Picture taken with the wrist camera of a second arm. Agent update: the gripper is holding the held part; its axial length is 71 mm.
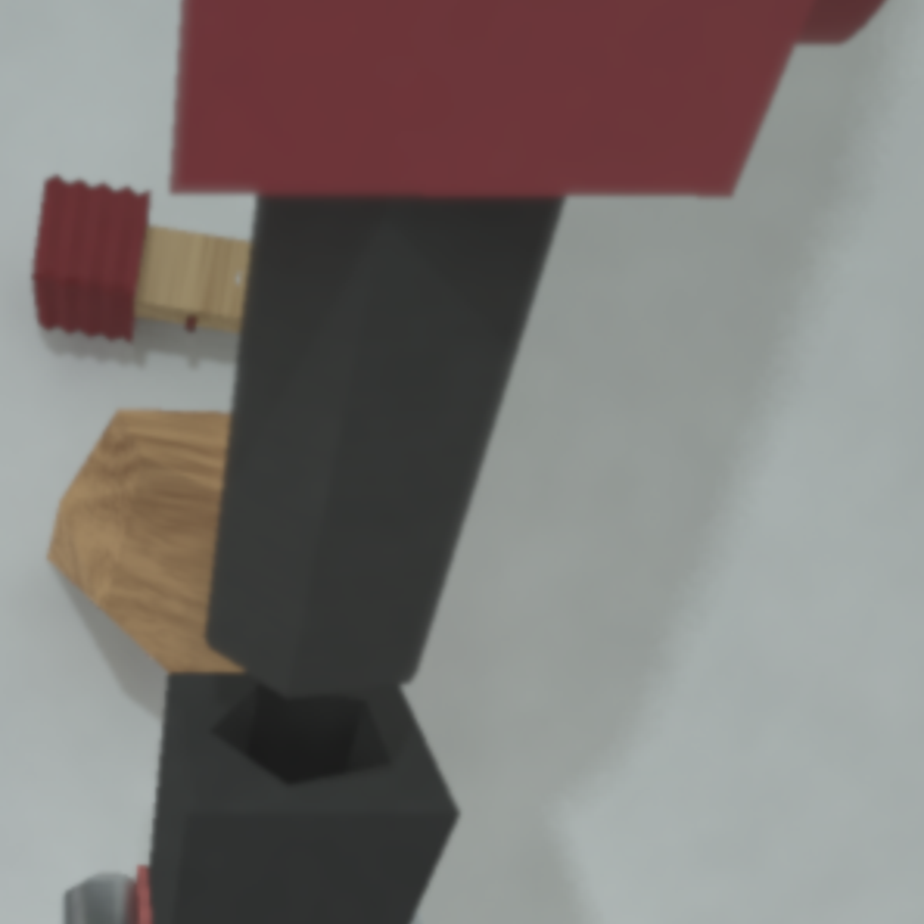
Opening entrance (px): (302, 731)
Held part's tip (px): (311, 652)
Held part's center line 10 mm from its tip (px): (371, 373)
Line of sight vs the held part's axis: 66°
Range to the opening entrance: 4.7 cm
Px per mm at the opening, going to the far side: 10.8
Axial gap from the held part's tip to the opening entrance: 6 mm
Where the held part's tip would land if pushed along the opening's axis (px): (284, 768)
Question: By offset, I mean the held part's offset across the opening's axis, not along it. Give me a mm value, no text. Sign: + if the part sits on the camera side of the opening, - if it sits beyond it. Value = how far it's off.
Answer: 4
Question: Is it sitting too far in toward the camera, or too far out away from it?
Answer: Too far in toward the camera
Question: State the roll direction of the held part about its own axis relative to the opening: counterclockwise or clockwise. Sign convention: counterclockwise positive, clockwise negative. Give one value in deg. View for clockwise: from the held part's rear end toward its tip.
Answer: -6
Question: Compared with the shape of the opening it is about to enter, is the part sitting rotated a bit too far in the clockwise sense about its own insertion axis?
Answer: Yes
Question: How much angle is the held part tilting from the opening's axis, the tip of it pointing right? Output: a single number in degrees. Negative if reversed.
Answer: 1
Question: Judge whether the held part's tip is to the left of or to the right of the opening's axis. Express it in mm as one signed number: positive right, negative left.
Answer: 0
